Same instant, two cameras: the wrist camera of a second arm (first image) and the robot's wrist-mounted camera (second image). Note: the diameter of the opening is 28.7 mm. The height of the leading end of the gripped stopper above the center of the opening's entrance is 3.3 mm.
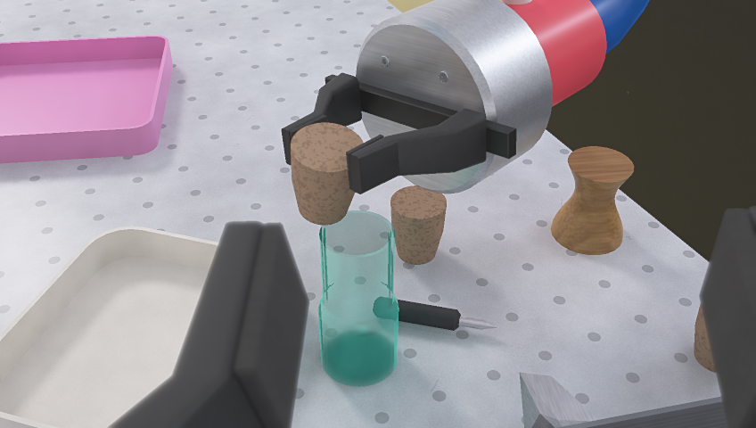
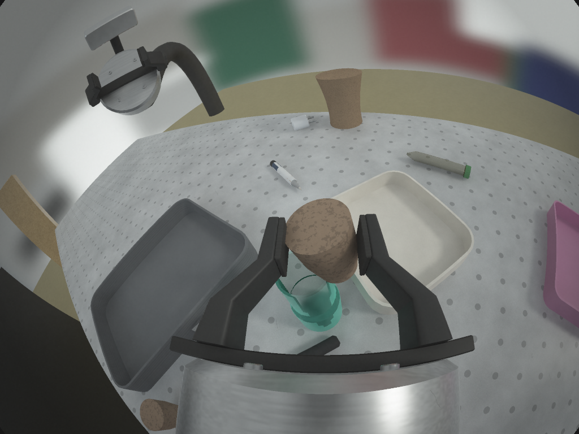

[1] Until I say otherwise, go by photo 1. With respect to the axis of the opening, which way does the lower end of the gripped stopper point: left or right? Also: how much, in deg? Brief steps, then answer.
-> Lower end at (323, 207)
30 mm back along its center line: (327, 155)
If it were straight, that would be at (320, 148)
The difference has a component of 7.0 px right
At about 2.47 px/mm, that's 7.0 / 2.47 = 2.8 mm
Its top leans asin(2.8 / 30) = 5° that way, so its lower end points left
Final answer: left, 5 degrees

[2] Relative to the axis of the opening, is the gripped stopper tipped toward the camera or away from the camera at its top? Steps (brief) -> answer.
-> If it were straight, the gripped stopper would be seen about 53° from end-on
It's seen about 44° from end-on
Its top leans 53 - 44 = 9° toward the camera, so its lower end points away from the camera
Final answer: toward

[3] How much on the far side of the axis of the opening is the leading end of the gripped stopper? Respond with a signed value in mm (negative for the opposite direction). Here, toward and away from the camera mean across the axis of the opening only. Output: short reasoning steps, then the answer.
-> Photo 1: lower end at (323, 207), opening at (357, 233)
Photo 2: lower end at (337, 265), opening at (301, 271)
Let g be the gap along the axis, d the offset away from photo 1's camera, and s the offset to the right in photo 1
s ≈ -14.1 mm
In photo 1 it looks 11.4 mm out along the axis: 0.78 g + 0.62 d + 0.02 s = 11.4
In photo 2 it looks -5.4 mm out along the axis: 0.5 g - 0.8 d - 0.33 s = -5.4
Solving: g = 3.3 mm, d = 14.6 mm
Final answer: +14.6

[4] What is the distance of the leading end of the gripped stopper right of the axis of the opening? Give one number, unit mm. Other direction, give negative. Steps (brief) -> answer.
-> Lower end at (323, 207), opening at (357, 233)
Gap along the axis ≈ 3.3 mm
Pushed straight in, it lands at (323, 213)
Its miss has a component of 33.1 px left
Scale that way ≈ 2.35 px/mm
Offset = 33.1 / 2.35 = 14.1 mm
Final answer: -14.1
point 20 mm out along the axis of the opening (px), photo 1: (356, 194)
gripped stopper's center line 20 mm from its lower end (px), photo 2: (326, 244)
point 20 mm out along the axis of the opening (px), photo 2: (292, 252)
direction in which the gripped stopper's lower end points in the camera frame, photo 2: [0.42, 0.65, 0.64]
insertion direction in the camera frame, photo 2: [0.26, 0.65, 0.72]
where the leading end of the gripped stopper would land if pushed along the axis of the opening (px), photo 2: (338, 268)

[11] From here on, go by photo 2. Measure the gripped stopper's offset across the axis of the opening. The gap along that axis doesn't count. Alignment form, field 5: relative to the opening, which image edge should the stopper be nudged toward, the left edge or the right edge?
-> Left edge

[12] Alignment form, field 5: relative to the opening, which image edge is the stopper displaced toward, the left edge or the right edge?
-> Right edge

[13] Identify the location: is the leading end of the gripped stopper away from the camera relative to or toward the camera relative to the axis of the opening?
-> toward

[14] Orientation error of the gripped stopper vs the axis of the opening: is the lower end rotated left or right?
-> right

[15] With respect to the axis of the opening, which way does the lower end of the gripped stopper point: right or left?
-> right
